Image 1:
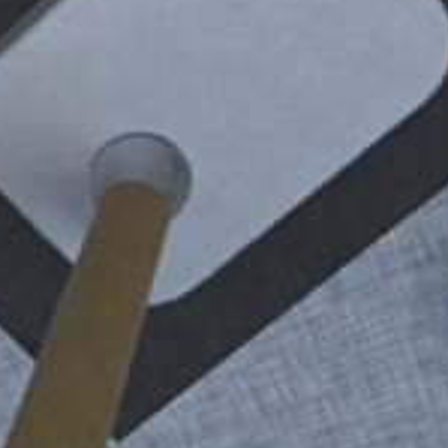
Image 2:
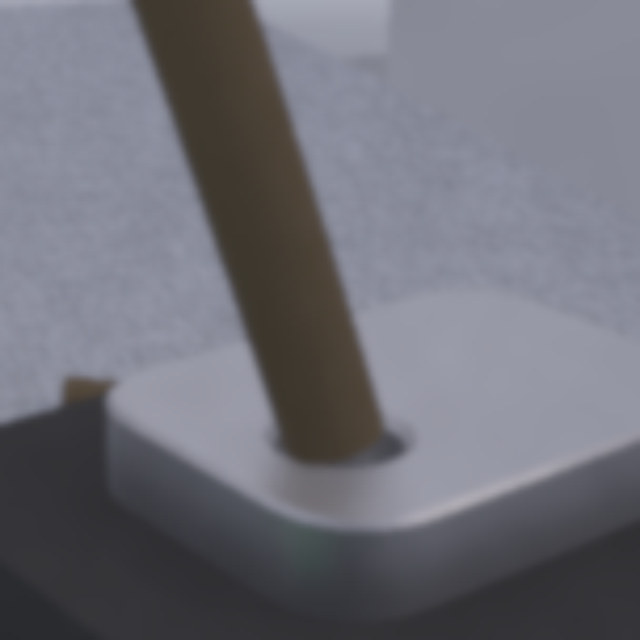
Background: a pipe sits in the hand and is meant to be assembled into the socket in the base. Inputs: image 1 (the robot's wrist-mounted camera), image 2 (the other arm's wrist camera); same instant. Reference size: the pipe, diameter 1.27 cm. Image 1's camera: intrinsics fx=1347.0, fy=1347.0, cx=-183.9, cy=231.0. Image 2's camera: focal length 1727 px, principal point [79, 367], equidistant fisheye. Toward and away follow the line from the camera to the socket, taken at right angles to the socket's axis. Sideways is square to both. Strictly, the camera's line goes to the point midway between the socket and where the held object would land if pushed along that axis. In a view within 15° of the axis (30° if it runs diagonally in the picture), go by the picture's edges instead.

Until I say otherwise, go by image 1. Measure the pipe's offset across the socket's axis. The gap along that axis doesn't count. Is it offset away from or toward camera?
Away
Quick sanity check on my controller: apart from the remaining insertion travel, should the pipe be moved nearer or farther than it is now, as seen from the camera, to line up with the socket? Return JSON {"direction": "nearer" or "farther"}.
{"direction": "nearer"}
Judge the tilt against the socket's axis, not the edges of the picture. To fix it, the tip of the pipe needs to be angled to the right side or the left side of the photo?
It needs to be angled to the left side.
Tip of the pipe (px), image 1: [133, 213]
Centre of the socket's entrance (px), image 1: [136, 183]
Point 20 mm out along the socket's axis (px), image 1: [156, 220]
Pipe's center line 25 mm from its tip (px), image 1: [111, 281]
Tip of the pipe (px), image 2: [334, 435]
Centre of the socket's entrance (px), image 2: [340, 435]
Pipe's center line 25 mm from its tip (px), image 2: [276, 254]
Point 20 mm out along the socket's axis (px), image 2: [344, 282]
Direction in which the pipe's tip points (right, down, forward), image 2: [0.33, 0.84, 0.43]
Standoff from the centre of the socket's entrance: 2.1 mm
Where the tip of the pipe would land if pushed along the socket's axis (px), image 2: [333, 451]
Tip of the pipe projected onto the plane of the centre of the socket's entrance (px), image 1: [132, 209]
